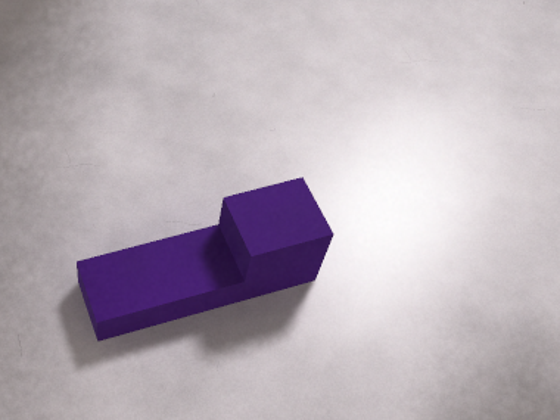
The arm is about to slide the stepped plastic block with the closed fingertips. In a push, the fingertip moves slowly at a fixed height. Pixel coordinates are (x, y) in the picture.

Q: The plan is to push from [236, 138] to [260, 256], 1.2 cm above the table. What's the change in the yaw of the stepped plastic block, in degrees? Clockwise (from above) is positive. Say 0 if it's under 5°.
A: 33
